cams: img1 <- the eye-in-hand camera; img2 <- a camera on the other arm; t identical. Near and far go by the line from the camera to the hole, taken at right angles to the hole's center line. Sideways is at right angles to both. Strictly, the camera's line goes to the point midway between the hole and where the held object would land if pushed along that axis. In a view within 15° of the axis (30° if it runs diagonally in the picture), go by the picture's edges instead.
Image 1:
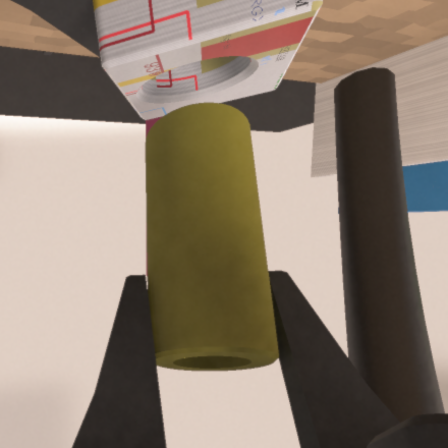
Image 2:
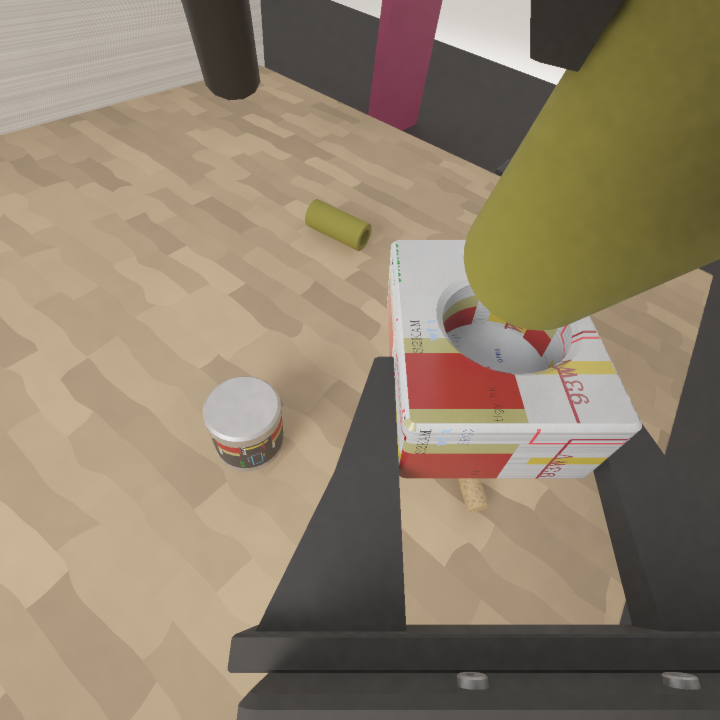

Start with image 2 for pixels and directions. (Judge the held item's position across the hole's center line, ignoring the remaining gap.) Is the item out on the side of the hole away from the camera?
Yes
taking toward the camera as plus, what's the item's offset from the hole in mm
-2.0 mm
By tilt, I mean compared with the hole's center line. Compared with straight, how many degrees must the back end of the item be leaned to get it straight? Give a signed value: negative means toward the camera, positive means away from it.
+26°
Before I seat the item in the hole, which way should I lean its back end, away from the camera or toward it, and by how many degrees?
Away from the camera, by 26 degrees.
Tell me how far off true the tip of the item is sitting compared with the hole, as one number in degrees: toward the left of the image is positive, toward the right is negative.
15°
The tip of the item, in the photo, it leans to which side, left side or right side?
left
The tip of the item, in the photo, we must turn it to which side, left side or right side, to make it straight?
right
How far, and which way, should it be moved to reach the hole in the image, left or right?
0.7 mm left
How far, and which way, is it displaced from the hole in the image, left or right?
0.7 mm right
